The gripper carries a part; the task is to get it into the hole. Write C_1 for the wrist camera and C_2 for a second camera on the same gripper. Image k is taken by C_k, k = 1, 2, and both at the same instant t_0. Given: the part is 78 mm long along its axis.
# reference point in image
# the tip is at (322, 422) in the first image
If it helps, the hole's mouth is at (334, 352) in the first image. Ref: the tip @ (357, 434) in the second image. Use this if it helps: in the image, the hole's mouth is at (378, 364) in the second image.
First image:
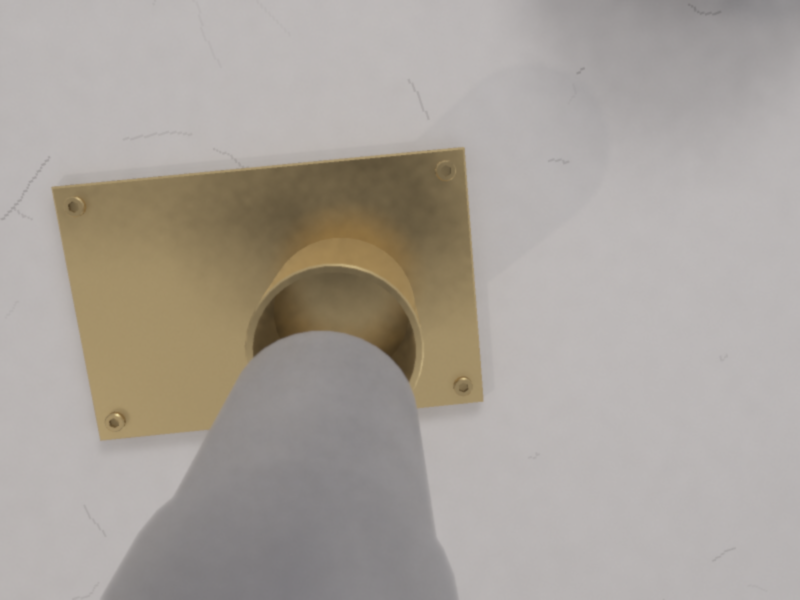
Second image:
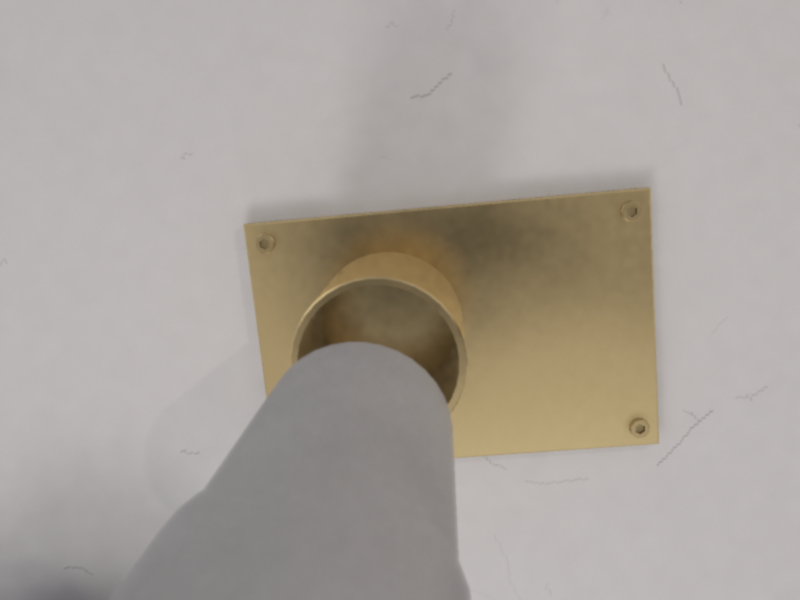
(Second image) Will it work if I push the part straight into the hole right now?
Yes. It's lined up and straight, so push it straight in.
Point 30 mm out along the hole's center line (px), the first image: (326, 399)
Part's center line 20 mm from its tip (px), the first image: (313, 476)
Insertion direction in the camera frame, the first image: [-0.04, -0.22, 0.98]
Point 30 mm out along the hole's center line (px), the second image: (364, 411)
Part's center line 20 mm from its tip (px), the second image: (342, 485)
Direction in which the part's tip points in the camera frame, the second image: [0.05, -0.19, 0.98]
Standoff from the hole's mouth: 41.2 mm
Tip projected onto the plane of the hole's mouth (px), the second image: (377, 365)
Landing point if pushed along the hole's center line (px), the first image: (335, 351)
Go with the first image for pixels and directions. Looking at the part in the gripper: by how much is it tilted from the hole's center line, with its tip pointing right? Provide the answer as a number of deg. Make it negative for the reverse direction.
0
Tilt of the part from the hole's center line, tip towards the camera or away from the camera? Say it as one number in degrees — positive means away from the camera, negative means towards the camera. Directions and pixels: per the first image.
0
